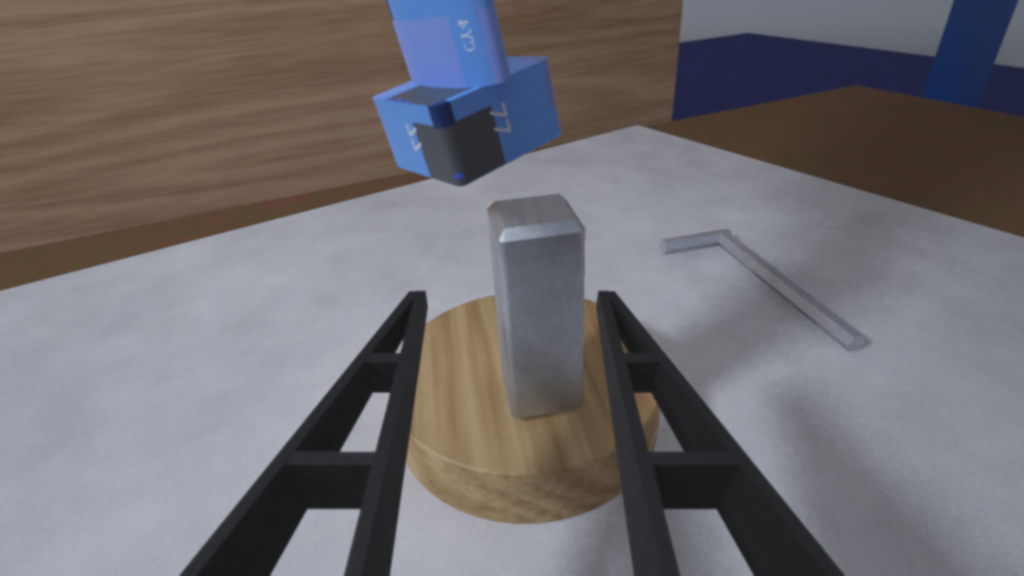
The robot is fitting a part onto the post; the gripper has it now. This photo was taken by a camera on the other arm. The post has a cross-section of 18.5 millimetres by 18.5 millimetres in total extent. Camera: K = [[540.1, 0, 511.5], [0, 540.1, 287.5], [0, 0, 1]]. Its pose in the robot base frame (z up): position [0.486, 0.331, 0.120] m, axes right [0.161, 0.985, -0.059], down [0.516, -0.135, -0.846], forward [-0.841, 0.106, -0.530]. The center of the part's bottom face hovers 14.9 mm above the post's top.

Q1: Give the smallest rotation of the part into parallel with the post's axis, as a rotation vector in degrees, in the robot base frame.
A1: [-10, 0, 0]
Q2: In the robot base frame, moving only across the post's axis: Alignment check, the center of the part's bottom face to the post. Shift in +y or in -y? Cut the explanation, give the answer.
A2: +y
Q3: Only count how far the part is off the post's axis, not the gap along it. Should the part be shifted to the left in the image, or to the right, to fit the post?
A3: It should be shifted to the right.
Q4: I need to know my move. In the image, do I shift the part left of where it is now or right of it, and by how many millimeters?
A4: Right of it, 11 mm
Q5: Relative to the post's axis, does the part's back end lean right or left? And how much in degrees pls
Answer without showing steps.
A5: Left, 10 degrees
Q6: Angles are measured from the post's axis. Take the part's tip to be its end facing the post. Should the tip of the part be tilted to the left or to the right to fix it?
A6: The tip should be tilted to the left.
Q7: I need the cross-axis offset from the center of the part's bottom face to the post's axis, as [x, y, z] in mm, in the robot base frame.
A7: [-2.6, 11.0, 0.0]
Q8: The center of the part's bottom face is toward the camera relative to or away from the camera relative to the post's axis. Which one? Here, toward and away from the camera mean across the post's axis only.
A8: Toward
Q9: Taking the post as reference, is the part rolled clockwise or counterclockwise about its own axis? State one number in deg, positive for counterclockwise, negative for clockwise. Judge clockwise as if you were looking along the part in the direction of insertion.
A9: 29
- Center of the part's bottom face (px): (477, 151)
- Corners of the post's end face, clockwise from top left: (494, 200), (559, 192), (576, 219), (504, 228)
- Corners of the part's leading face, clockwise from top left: (395, 167), (489, 122), (565, 133), (461, 189)
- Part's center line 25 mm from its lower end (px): (437, 10)
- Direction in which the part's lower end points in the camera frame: [0.23, 0.81, 0.54]
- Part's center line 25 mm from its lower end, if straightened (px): (463, 5)
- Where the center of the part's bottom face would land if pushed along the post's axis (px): (483, 221)
